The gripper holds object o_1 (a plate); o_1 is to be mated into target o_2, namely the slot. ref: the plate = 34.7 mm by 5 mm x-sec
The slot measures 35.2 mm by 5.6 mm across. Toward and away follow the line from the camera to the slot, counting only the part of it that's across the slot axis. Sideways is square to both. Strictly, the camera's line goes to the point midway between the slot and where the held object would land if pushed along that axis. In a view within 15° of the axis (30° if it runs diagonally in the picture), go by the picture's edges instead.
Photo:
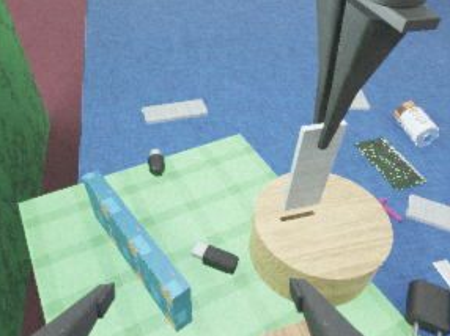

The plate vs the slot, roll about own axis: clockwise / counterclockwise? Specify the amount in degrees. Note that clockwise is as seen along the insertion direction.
0°
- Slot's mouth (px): (297, 216)
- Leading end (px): (300, 205)
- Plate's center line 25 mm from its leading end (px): (306, 186)
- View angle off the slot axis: 41°
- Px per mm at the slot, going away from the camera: 0.8
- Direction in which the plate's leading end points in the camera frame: [-0.04, 0.67, 0.74]
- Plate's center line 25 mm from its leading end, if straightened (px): (306, 186)
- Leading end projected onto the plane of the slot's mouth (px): (297, 216)
